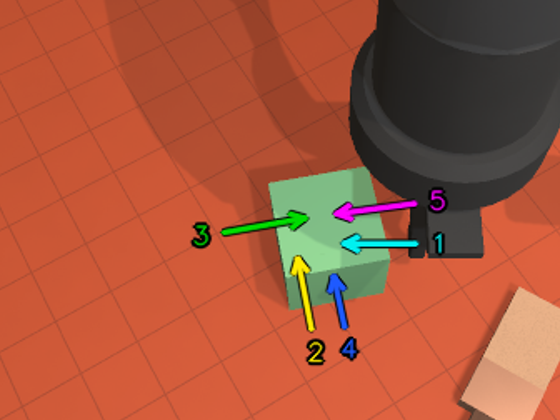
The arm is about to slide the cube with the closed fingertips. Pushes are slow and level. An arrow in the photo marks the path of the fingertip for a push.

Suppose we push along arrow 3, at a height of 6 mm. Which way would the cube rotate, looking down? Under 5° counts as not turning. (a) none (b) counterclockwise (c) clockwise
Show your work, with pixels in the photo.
The push goes from (223, 232) to (304, 218).
In the photo, it goes mostly right.
The center of mass is at (327, 239). Projected to the push's height, it's at (327, 253).
The push's line passes above the center of mass.
Pushing right, above the center of mass, turns it clockwise.
Answer: c
